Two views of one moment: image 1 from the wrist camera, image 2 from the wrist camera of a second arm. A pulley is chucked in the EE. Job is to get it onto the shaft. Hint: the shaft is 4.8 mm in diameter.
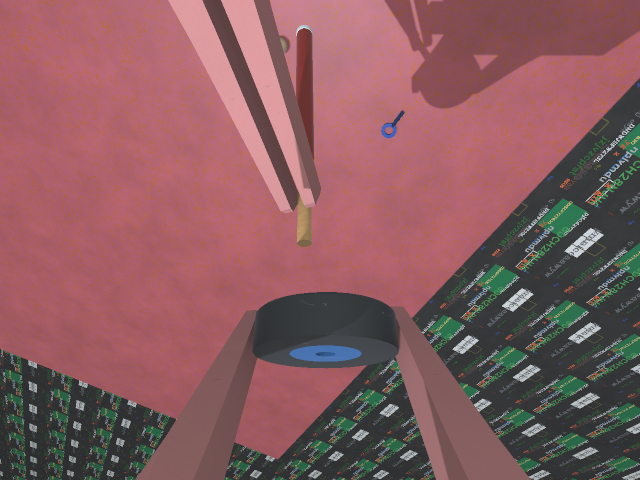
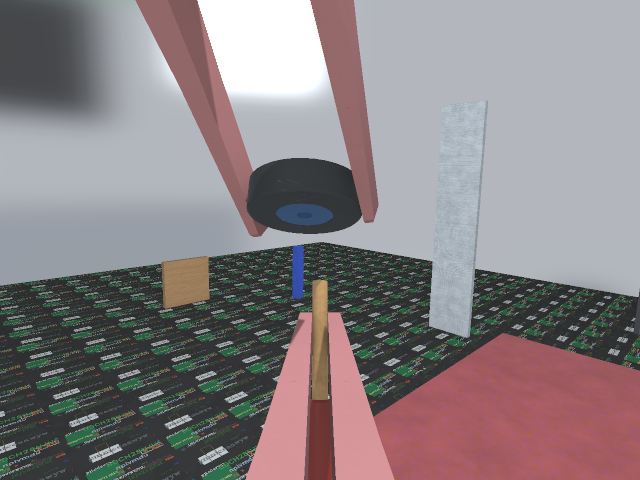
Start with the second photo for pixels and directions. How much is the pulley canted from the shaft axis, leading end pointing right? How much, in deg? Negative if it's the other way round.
-1.7

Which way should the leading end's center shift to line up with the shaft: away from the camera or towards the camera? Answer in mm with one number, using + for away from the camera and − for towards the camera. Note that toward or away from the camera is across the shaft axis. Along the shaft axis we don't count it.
-3.1

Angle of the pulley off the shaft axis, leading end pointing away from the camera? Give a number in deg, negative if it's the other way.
-1.1
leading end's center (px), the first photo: (325, 315)
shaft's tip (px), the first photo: (304, 243)
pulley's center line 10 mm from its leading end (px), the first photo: (325, 350)
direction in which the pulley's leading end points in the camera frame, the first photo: [0.00, -0.88, 0.48]
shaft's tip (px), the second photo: (320, 281)
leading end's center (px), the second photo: (304, 215)
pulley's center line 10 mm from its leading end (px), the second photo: (305, 189)
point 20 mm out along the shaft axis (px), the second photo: (320, 223)
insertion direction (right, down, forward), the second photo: [0.00, 0.95, -0.30]
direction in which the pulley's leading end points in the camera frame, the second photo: [-0.03, 0.95, -0.32]
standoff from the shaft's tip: 24.3 mm
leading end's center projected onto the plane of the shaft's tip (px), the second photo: (303, 283)
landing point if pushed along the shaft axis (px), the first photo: (323, 244)

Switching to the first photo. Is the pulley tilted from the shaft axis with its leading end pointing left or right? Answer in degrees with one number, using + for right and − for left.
+1.1
